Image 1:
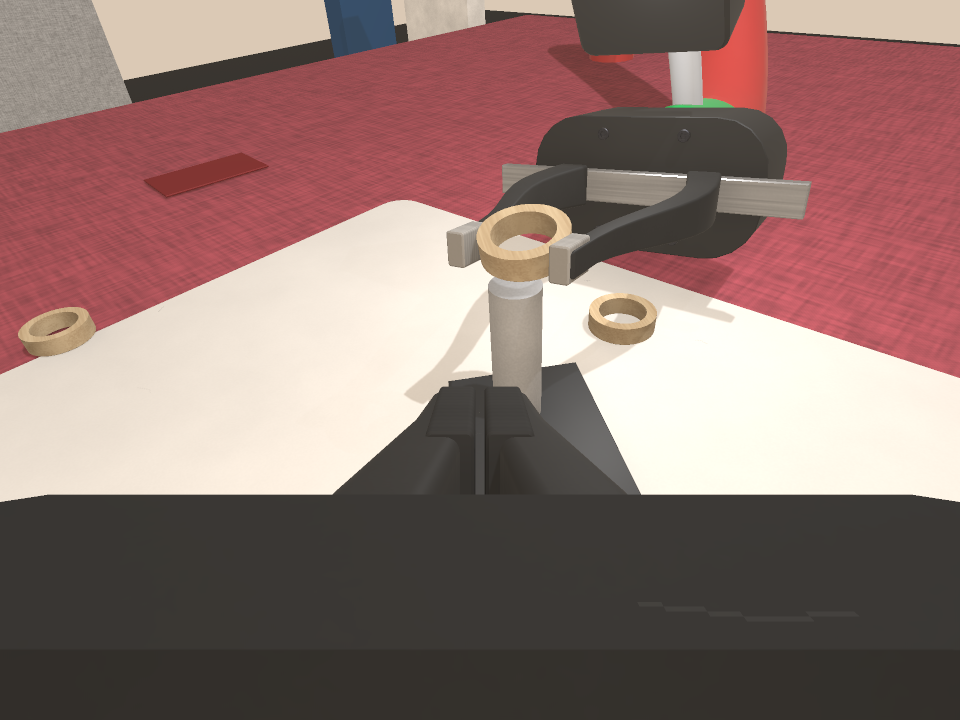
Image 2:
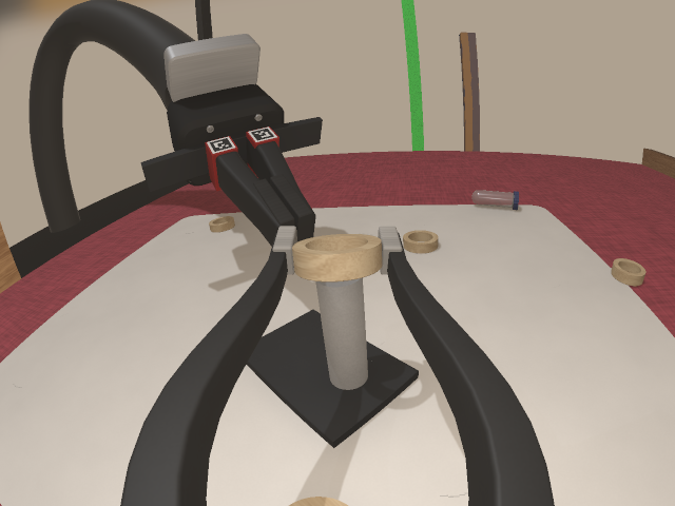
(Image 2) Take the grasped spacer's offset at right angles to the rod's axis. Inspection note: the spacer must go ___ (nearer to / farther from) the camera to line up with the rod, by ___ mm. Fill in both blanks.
Farther from, 8.0 mm
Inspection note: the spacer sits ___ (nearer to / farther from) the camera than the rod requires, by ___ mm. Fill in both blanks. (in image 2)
Nearer to, 8.0 mm
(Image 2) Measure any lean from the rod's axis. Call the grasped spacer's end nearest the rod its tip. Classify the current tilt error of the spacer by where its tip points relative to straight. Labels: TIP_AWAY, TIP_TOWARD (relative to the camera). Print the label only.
TIP_TOWARD
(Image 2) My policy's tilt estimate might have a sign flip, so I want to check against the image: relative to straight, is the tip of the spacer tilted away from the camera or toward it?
The tip is tilted toward the camera.
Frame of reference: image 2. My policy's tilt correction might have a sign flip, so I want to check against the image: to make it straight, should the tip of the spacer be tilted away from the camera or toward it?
The tip should be tilted away from the camera.
